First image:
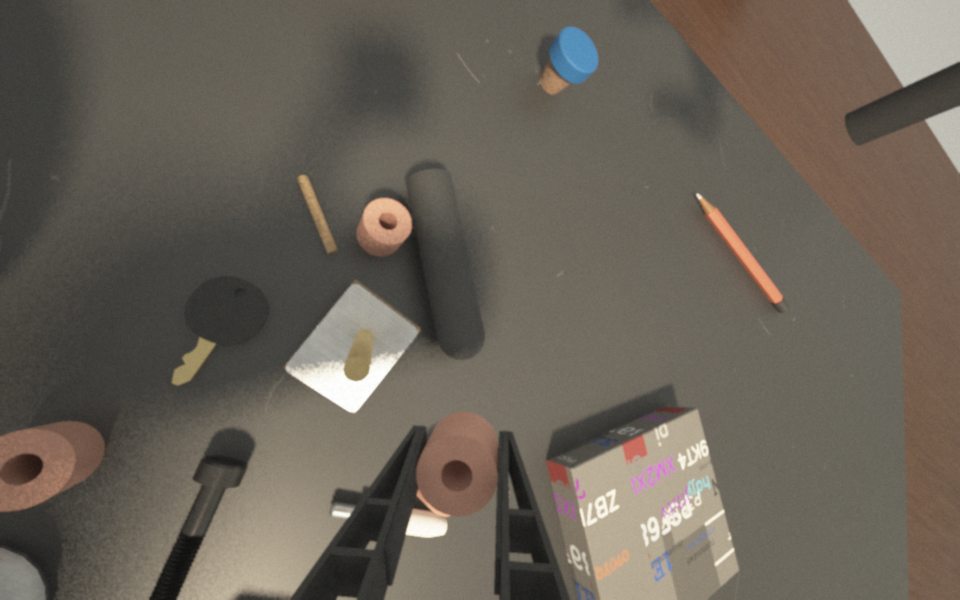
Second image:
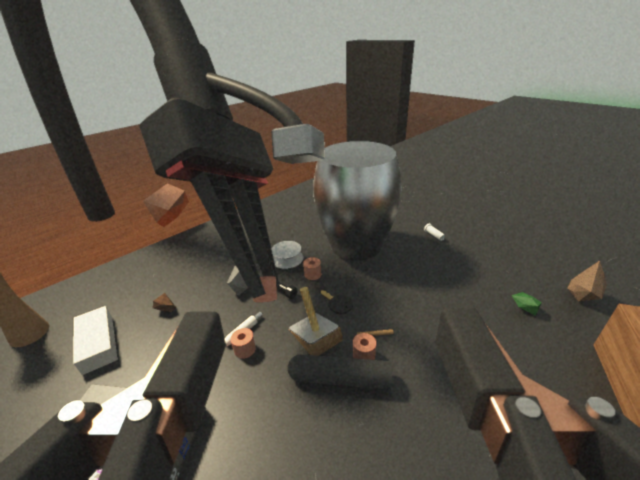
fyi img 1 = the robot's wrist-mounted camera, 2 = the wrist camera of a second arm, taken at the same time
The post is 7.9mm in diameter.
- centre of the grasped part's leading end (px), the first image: (464, 445)
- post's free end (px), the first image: (356, 369)
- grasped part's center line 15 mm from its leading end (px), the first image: (458, 467)
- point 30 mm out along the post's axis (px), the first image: (346, 407)
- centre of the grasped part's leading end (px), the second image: (265, 299)
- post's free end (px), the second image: (303, 288)
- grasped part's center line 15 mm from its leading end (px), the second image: (264, 283)
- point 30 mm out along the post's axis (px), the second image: (295, 260)
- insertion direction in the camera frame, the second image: [0.25, 0.93, 0.28]
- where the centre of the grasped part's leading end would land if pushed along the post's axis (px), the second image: (267, 308)
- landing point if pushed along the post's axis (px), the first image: (458, 432)
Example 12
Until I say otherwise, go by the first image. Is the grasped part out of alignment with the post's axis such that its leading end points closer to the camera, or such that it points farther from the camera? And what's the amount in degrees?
farther, 8°
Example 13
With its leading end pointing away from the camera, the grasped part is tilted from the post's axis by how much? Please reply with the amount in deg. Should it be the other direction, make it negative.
8
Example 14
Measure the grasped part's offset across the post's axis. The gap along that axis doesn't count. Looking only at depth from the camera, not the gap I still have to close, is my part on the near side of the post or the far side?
It's on the far side.
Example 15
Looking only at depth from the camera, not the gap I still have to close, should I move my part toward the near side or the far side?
Toward the near side.
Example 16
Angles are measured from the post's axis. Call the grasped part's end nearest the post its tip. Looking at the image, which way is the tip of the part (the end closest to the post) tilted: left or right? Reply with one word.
right
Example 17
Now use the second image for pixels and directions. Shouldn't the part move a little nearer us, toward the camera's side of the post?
No
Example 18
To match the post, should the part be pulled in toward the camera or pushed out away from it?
Pushed out
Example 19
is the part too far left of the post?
yes
